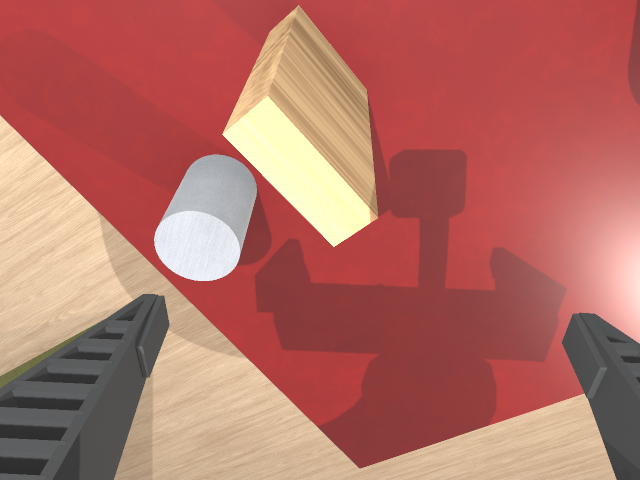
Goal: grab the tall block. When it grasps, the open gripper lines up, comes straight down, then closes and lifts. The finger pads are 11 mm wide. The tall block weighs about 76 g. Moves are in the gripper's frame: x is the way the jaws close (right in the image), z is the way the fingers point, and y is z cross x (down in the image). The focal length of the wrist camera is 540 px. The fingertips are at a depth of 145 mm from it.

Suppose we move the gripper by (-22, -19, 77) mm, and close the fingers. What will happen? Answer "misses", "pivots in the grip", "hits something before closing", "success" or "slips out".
success

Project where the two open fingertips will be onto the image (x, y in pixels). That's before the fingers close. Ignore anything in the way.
(158, 126) and (450, 137)
